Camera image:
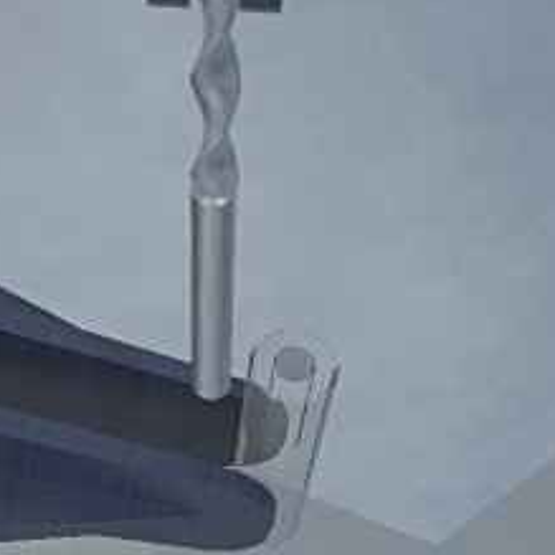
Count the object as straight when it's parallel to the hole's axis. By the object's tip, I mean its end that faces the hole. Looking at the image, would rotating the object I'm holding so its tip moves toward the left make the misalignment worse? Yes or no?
No

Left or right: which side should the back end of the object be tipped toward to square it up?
Right

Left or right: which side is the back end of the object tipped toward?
Left

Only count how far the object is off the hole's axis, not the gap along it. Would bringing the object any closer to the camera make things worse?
Yes

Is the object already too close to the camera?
Yes

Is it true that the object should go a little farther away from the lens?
Yes

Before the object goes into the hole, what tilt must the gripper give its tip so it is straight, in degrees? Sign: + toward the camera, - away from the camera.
-5°

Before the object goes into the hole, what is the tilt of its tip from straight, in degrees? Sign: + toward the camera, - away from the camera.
+5°

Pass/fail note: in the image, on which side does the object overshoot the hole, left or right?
Left
